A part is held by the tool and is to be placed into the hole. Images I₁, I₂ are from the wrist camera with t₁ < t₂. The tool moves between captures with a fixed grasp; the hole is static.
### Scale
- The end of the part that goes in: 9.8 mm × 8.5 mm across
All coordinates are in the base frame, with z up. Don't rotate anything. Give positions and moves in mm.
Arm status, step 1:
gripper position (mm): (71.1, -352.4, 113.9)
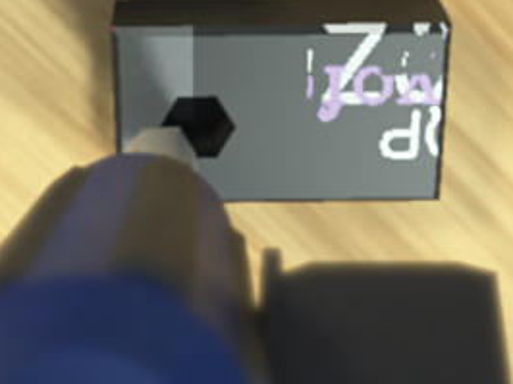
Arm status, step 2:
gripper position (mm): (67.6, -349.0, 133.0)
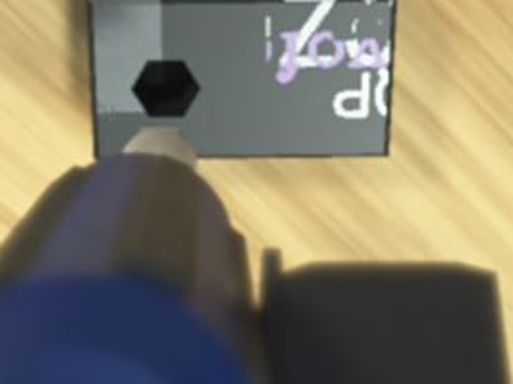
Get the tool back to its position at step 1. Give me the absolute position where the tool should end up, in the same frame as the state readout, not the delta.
(71.1, -352.4, 113.9)
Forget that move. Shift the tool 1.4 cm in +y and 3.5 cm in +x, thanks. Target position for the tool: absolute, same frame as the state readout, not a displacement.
(102.6, -335.0, 133.0)
